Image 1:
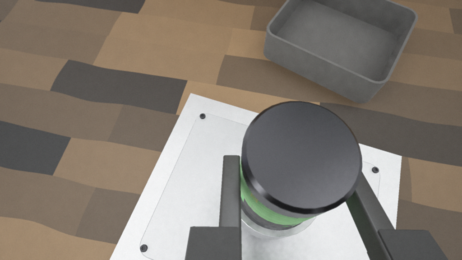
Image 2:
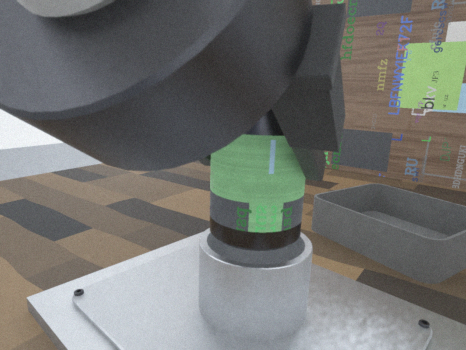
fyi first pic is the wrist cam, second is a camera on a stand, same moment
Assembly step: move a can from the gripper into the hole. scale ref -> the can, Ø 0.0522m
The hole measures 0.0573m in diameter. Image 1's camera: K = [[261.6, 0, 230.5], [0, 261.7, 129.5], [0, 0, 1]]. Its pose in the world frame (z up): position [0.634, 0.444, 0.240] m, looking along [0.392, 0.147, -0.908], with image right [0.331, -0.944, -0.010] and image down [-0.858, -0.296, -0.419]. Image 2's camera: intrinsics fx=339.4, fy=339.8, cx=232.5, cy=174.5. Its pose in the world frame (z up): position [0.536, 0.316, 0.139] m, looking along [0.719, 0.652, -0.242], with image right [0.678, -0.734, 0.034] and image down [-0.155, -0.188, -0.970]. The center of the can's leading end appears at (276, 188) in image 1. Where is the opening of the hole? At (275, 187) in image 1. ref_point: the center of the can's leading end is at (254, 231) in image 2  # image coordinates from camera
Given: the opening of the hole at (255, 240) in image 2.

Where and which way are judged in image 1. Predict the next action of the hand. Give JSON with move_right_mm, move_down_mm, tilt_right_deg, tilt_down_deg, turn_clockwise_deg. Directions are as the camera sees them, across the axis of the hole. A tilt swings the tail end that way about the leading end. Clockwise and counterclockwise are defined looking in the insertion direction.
{"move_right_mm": 0.3, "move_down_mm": -1.8, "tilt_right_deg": 0, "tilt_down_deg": 0, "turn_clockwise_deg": 0}
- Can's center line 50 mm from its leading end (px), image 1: (291, 166)
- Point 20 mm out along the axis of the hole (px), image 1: (280, 180)
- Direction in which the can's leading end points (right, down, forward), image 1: [0.01, 0.42, 0.91]
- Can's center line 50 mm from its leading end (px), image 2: (259, 146)
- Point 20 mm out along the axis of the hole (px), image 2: (257, 207)
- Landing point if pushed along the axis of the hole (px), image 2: (254, 241)
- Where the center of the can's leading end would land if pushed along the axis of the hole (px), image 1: (275, 189)
